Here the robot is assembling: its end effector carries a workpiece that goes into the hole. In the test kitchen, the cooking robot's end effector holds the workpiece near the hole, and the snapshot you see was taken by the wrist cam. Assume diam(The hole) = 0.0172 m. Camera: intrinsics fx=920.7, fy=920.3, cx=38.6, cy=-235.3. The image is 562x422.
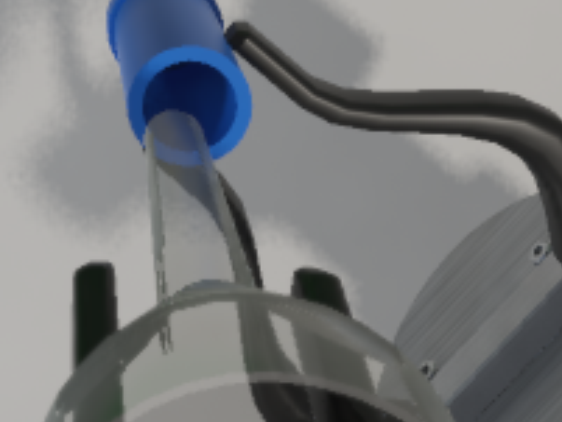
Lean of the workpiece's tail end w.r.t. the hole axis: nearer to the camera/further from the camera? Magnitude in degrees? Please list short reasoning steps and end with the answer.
Leading end at (174, 139)
50 mm back along its center line: (214, 337)
If it were straight, that would be at (231, 360)
The difference has a component of 25.2 px nearer to the camera
At about 8.27 px/mm, that's 25.2 / 8.27 = 3.0 mm
Its tail end leans asin(3.0 / 50) = 3° that way, so its leading end points further from the camera
=> 3° nearer
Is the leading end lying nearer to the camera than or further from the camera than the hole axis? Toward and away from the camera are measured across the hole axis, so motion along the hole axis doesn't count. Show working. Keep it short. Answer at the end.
Leading end at (174, 139), hole at (189, 106)
Gap along the axis ≈ 12.2 mm
Pushed straight in, it lands at (165, 105)
Its miss has a component of 7.2 px nearer to the camera
Scale that way ≈ 5.32 px/mm
Offset = 7.2 / 5.32 = 1.4 mm
=> Nearer
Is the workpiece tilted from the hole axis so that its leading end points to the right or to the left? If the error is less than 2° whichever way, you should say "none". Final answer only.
none
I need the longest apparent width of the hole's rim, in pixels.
95
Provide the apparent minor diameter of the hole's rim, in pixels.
90
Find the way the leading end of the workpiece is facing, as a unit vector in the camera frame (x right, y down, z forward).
[0.05, -0.04, 1.00]
